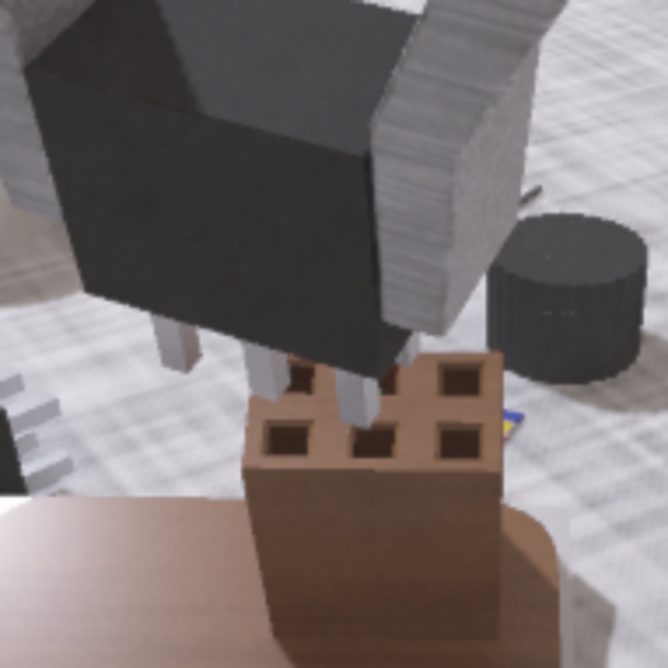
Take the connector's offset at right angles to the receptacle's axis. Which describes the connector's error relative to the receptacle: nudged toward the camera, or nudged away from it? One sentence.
It's nudged toward the camera.
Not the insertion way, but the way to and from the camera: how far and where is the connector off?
13 mm too close to the camera
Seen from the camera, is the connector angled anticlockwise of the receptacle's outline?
No
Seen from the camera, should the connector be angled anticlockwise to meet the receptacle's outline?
Yes
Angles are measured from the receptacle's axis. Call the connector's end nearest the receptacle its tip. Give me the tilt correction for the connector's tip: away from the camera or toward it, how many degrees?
Away from the camera, 2.4°
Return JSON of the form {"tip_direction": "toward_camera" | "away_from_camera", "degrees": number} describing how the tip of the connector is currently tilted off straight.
{"tip_direction": "toward_camera", "degrees": 2.4}
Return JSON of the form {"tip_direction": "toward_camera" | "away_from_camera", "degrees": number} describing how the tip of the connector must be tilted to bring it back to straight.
{"tip_direction": "away_from_camera", "degrees": 2.4}
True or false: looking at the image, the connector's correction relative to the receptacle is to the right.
True
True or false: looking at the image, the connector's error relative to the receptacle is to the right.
False
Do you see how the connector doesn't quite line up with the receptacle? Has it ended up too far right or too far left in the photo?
It's ended up too far left.
